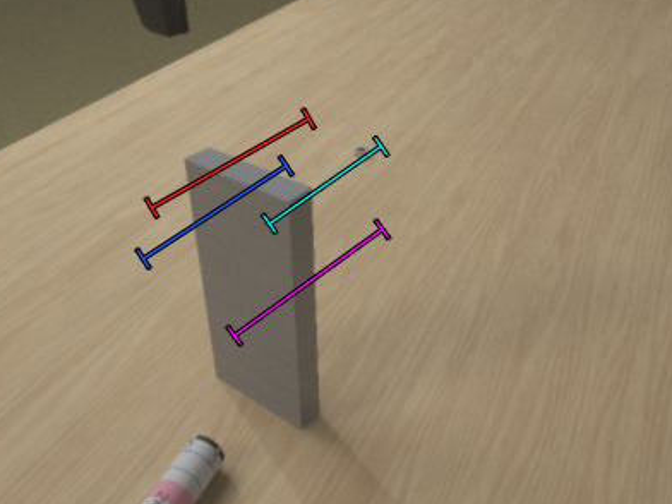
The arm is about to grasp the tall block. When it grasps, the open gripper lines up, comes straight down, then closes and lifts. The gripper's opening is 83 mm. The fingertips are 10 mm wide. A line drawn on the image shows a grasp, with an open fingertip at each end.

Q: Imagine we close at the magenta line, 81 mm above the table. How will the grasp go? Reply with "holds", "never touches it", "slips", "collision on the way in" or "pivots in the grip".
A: holds
